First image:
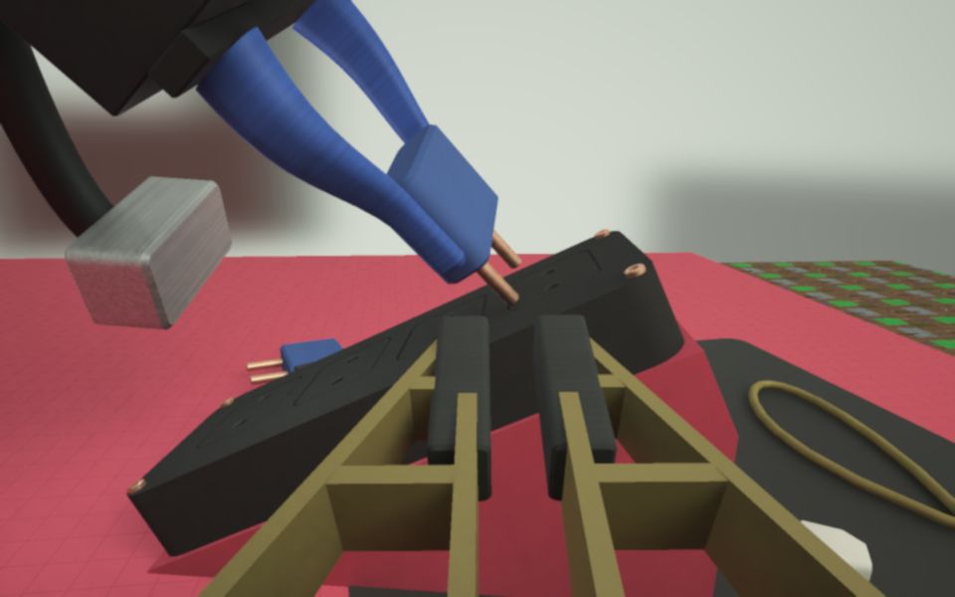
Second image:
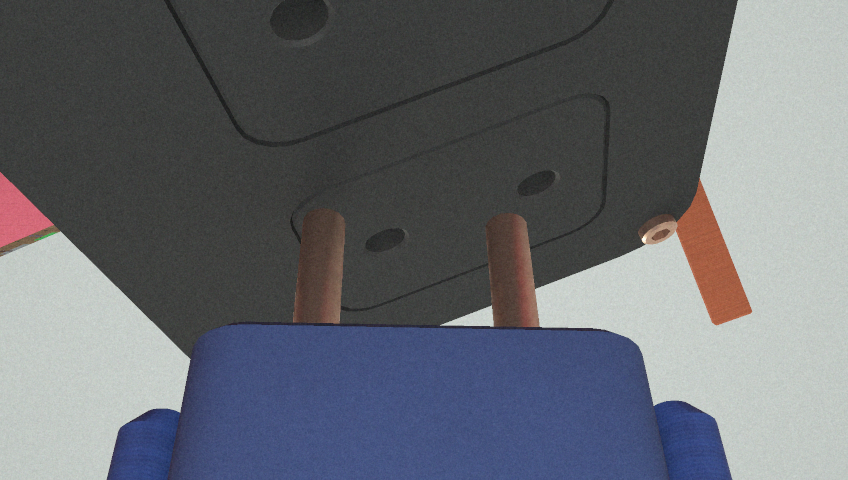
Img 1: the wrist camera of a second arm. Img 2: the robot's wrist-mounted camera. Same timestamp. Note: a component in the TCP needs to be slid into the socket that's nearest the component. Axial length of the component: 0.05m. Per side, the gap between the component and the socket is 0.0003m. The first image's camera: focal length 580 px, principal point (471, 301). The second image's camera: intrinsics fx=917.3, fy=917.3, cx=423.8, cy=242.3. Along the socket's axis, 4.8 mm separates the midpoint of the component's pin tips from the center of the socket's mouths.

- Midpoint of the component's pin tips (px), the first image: (515, 282)
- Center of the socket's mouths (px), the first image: (550, 278)
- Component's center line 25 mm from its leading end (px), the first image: (462, 225)
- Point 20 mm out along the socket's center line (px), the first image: (524, 220)
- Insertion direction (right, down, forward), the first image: [0.43, 0.87, 0.22]
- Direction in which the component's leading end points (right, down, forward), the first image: [0.64, 0.64, 0.42]
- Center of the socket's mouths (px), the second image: (462, 214)
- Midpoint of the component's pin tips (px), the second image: (415, 221)
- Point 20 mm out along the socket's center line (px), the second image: (526, 363)
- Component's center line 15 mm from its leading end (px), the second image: (417, 336)
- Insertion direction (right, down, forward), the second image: [-0.32, -0.81, 0.49]
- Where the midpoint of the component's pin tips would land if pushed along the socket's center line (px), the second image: (401, 186)
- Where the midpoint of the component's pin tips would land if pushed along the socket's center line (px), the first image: (521, 296)

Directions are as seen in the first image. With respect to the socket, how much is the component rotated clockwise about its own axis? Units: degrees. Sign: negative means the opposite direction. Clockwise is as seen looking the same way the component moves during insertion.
+14

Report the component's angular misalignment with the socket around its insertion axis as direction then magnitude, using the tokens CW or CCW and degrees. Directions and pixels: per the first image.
CW 14

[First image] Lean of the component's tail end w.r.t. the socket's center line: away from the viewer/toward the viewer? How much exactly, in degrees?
15° toward

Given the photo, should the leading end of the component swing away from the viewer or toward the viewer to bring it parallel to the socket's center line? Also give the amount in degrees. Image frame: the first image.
15° toward

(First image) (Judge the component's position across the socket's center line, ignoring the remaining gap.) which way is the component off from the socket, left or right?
left

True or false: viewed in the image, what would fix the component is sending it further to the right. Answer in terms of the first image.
True

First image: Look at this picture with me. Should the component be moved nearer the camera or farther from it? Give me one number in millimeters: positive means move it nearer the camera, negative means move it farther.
-5 mm

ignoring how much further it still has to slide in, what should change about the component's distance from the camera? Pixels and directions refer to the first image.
make it farther

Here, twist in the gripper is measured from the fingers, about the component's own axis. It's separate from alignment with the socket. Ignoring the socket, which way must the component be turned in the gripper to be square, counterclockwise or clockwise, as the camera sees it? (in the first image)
It must be turned counterclockwise in the gripper.

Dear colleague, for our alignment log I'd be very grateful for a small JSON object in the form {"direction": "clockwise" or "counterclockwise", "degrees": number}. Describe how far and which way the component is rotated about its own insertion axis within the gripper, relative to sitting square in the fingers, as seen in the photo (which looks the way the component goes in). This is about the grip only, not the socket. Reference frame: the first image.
{"direction": "clockwise", "degrees": 3}

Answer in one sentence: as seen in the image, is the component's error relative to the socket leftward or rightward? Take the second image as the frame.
Its error is leftward.

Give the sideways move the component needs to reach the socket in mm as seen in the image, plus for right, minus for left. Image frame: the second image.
+5 mm

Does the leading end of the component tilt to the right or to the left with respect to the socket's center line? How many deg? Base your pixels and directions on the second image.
14° right

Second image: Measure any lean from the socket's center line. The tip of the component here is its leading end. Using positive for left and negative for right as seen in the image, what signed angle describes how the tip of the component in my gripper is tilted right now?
-14°
